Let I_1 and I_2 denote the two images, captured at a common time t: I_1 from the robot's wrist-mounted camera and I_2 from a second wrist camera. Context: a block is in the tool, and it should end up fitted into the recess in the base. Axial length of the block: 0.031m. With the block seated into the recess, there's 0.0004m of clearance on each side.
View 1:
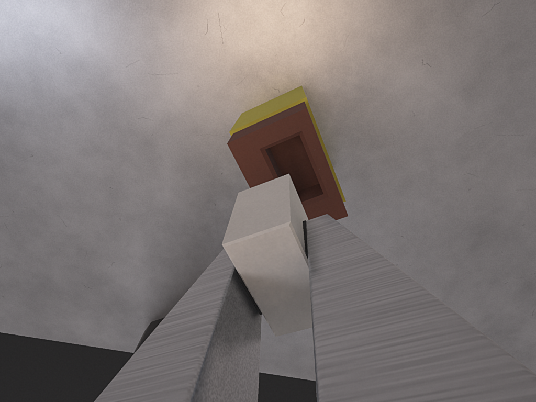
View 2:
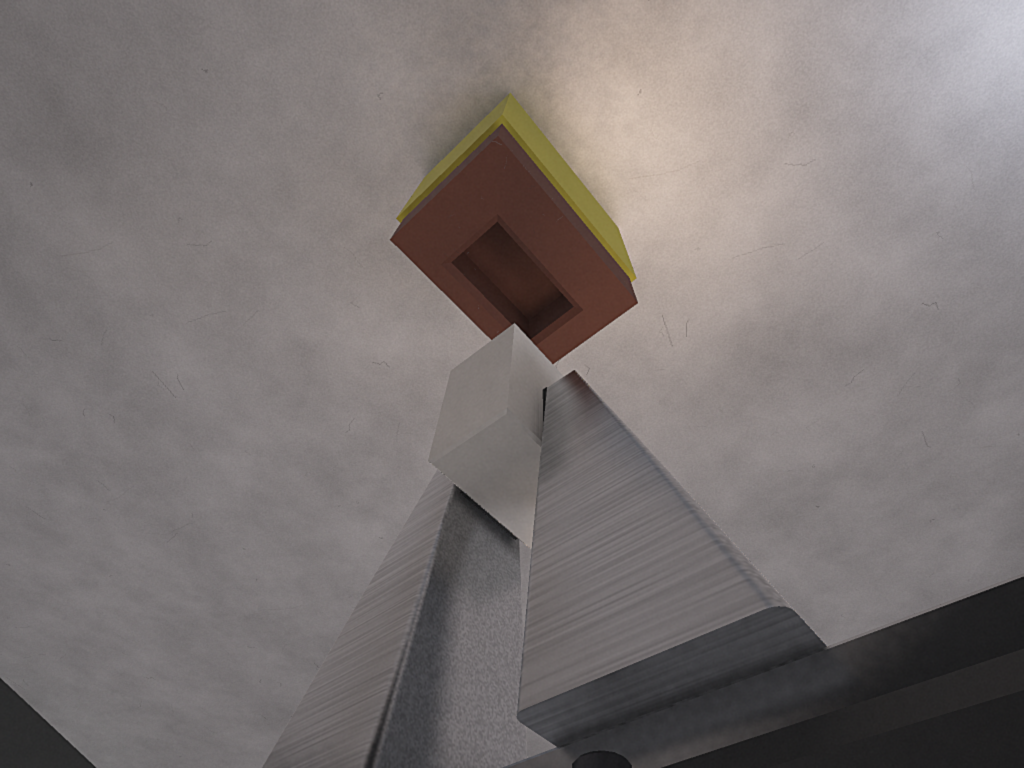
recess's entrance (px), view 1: (295, 173)
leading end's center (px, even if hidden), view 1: (282, 224)
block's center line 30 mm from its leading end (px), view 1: (282, 284)
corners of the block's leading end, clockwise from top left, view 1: (240, 192), (288, 175), (321, 254), (278, 267)
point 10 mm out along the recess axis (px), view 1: (295, 181)
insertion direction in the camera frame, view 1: [0.05, -0.45, 0.89]
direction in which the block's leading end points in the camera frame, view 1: [0.05, -0.45, 0.89]
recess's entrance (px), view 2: (513, 287)
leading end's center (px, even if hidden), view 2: (534, 399)
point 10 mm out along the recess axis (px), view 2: (512, 301)
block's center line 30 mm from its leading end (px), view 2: (532, 494)
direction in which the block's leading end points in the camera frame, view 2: [0.04, -0.54, 0.84]
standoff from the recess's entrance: 57.2 mm
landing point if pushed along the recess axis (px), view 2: (535, 293)
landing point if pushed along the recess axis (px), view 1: (284, 167)
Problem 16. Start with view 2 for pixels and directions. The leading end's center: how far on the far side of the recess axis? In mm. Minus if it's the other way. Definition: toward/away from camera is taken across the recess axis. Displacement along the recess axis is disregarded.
1.5
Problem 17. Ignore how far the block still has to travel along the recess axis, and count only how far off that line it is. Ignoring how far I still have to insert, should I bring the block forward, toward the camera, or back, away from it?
I should bring it forward.
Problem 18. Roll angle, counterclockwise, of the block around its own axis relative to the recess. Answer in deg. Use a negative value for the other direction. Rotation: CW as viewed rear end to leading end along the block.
-1
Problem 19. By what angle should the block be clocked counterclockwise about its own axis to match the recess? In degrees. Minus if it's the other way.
1
